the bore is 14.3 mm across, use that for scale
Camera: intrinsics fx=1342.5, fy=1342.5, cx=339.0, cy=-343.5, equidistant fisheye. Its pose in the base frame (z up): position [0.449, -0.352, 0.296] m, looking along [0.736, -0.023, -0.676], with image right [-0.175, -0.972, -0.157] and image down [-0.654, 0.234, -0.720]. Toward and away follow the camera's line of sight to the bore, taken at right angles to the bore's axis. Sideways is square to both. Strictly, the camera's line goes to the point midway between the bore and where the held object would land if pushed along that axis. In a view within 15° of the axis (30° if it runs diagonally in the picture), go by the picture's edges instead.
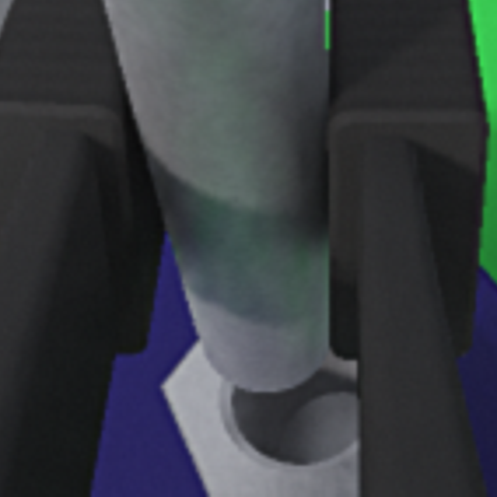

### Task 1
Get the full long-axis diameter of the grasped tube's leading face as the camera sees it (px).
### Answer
132 px
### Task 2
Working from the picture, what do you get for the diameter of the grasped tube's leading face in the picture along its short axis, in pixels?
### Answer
120 px
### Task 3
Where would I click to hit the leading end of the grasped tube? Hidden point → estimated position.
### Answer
(265, 331)
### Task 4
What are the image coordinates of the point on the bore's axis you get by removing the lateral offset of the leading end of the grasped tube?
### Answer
(264, 345)
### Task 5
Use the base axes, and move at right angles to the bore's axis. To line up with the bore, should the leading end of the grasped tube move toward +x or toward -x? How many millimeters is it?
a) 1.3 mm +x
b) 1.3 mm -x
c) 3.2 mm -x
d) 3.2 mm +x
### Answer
b
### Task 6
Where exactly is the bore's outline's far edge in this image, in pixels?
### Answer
(262, 340)
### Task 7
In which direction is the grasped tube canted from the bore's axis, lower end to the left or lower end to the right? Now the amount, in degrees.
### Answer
left, 8°
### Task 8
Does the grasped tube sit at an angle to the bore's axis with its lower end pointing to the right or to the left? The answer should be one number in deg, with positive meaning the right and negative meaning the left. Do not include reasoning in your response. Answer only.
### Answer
-8
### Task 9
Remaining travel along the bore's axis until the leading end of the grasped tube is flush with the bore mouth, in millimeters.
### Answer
16.9 mm
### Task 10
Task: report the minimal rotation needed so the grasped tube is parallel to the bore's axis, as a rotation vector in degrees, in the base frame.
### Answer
[-9, 2, 0]
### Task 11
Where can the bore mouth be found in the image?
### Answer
(300, 394)
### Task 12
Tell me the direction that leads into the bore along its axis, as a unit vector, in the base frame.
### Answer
[0.00, 0.00, -1.00]
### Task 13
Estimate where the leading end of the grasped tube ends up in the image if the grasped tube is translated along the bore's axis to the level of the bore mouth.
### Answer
(301, 381)
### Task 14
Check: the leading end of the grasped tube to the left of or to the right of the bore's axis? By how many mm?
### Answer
right, 0.8 mm
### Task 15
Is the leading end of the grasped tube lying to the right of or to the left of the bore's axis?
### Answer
right
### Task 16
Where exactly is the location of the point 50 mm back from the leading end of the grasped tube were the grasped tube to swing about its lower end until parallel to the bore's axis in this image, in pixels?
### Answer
(88, 57)
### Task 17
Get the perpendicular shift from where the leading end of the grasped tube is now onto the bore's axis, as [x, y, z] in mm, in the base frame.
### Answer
[-1.3, 0.3, 0.0]
